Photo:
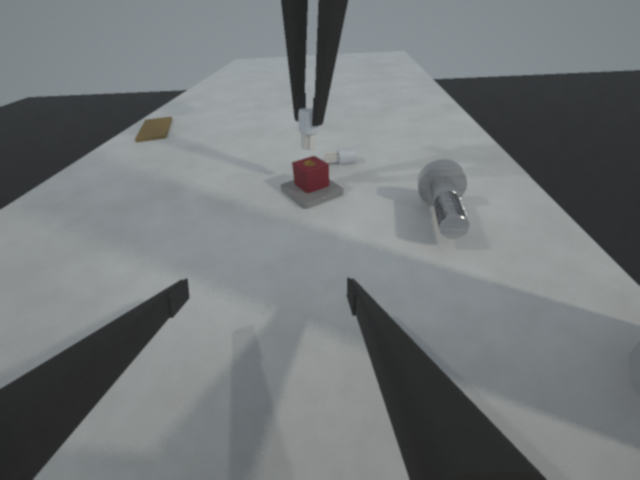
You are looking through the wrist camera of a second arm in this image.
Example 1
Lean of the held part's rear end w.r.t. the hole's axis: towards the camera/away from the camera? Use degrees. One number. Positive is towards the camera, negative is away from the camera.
-3.8
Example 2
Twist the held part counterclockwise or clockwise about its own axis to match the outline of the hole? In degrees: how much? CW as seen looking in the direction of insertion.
Can't tell exactly from this view: probably between 29.0 degrees clockwise and 8.0 degrees counterclockwise. A closer look or another angle would help.
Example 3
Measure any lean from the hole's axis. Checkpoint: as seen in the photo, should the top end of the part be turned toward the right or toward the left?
left
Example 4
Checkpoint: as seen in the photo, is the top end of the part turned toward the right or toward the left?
right
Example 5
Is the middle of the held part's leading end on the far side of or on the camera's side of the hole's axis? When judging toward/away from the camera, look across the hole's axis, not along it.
Far side
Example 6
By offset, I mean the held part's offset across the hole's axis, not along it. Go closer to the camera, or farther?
Closer.
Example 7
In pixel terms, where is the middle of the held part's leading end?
(307, 148)
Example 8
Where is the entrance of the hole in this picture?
(310, 163)
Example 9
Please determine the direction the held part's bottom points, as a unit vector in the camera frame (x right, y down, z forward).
[-0.05, 0.84, 0.54]
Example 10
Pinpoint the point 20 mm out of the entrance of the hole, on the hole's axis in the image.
(308, 141)
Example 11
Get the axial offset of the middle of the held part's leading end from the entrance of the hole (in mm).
8.7
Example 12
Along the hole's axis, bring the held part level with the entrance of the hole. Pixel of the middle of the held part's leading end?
(308, 157)
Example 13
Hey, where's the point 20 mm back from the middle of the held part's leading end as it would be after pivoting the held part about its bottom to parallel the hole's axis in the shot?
(306, 126)
